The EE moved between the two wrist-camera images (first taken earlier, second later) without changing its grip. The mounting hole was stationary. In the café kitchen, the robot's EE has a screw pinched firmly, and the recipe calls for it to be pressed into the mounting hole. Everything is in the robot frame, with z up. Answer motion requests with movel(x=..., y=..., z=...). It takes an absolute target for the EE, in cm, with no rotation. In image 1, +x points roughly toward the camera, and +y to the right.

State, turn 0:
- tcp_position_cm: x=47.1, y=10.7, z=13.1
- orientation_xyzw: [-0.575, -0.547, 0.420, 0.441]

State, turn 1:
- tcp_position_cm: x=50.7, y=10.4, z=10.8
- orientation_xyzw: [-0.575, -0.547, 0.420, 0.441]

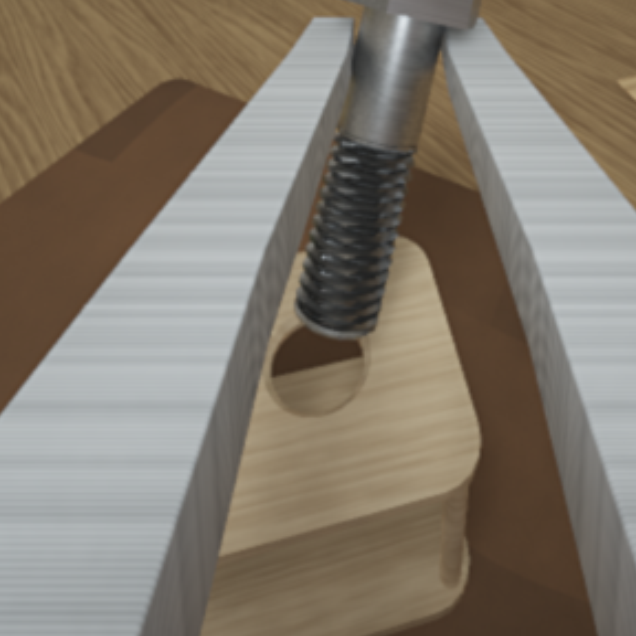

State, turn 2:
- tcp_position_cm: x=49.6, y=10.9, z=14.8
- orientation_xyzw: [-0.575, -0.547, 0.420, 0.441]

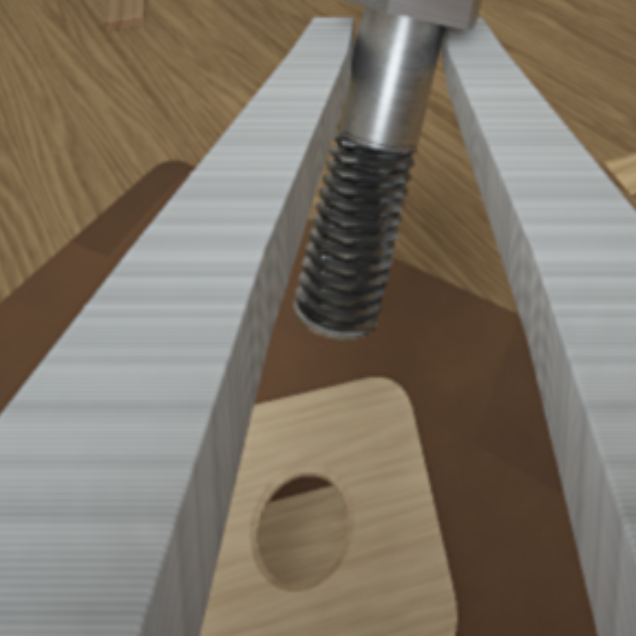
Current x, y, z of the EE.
x=49.6, y=10.9, z=14.8
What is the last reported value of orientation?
[-0.575, -0.547, 0.420, 0.441]
